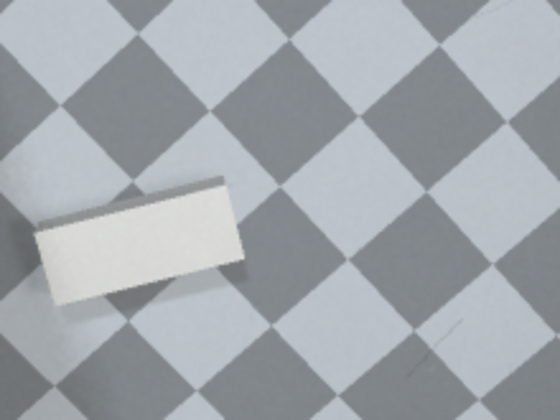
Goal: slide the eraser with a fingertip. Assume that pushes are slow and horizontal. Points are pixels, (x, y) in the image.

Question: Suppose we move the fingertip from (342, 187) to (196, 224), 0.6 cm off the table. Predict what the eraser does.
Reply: It slides along with almost no turn.
